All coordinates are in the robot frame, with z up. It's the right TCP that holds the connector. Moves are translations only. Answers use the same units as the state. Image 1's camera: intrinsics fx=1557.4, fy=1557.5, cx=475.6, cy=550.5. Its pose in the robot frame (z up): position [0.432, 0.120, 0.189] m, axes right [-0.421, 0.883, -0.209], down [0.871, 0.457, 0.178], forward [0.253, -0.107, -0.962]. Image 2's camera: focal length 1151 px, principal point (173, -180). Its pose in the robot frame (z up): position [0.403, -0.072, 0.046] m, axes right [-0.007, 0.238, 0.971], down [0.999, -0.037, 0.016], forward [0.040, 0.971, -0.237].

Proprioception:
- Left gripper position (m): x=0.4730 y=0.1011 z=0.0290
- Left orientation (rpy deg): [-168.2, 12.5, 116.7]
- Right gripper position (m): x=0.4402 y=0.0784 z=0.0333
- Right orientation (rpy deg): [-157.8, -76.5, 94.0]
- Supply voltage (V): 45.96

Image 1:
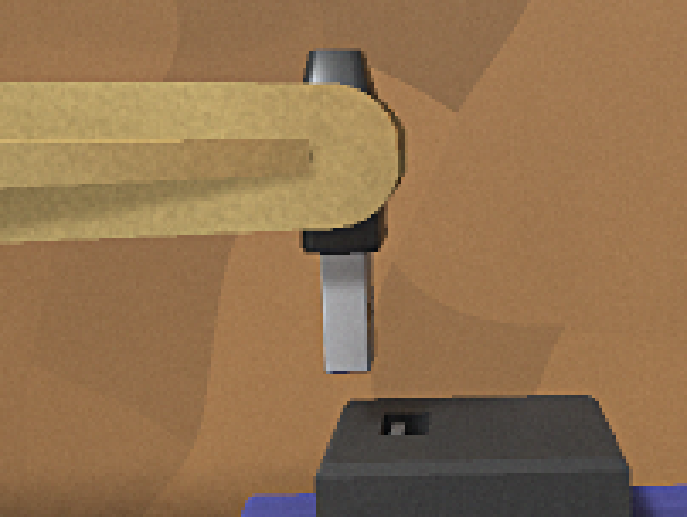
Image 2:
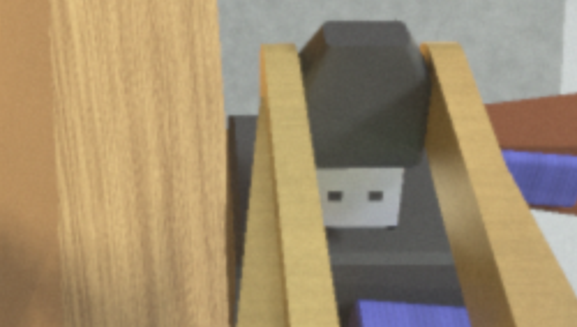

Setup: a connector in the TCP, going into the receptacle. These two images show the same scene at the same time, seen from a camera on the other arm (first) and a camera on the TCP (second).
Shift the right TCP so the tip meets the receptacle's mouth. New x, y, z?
x=0.4432 y=0.0861 z=0.0328
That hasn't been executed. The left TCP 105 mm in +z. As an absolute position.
x=0.4730 y=0.1011 z=0.1340
